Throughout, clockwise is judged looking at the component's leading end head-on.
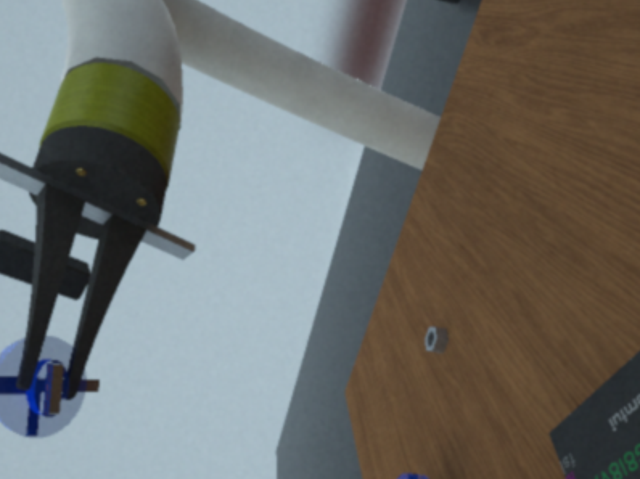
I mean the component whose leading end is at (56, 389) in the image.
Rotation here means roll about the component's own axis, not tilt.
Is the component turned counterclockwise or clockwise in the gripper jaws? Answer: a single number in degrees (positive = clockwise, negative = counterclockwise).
-14
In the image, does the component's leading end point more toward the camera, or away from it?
Toward
